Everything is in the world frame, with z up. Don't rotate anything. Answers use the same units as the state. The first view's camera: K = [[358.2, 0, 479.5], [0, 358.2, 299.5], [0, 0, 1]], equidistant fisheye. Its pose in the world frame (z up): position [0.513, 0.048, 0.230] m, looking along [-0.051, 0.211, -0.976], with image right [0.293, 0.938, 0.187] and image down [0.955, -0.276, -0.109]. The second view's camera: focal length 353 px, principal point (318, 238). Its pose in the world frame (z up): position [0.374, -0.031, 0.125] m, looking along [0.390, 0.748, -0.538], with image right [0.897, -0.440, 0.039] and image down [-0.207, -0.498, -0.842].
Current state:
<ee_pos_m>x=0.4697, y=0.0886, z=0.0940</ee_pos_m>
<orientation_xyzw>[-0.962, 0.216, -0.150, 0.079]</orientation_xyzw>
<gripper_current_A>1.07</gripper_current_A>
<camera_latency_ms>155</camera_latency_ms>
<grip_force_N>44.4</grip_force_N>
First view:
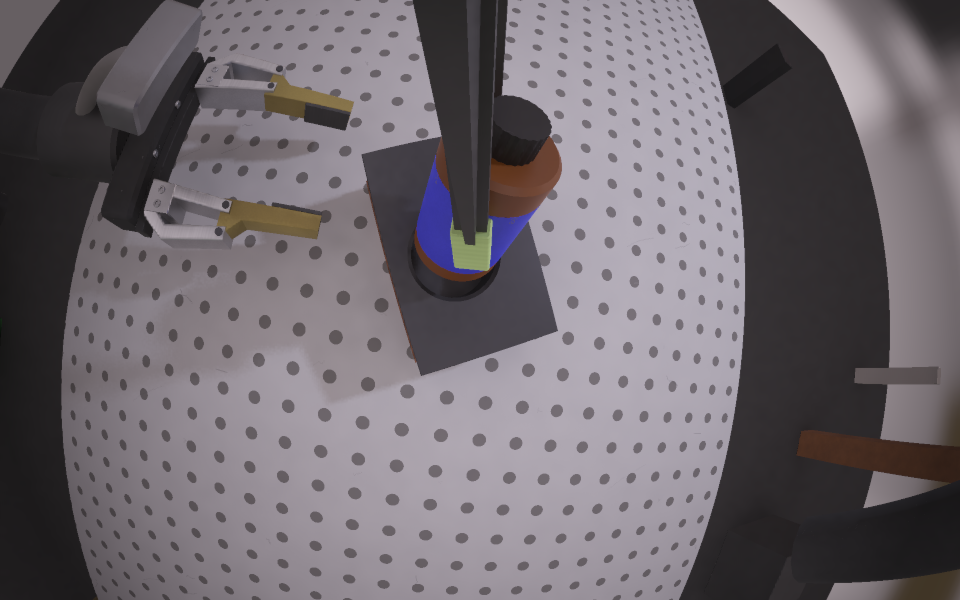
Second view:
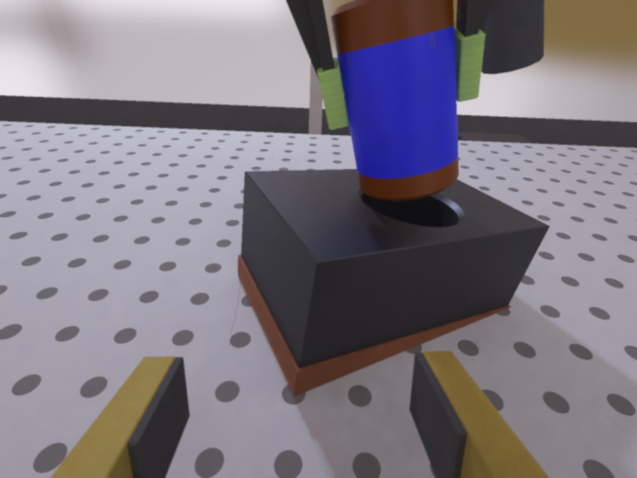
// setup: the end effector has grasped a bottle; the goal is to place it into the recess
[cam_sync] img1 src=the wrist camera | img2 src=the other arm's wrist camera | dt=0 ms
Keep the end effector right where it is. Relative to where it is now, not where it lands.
x=0.0000, y=0.0000, z=0.0000
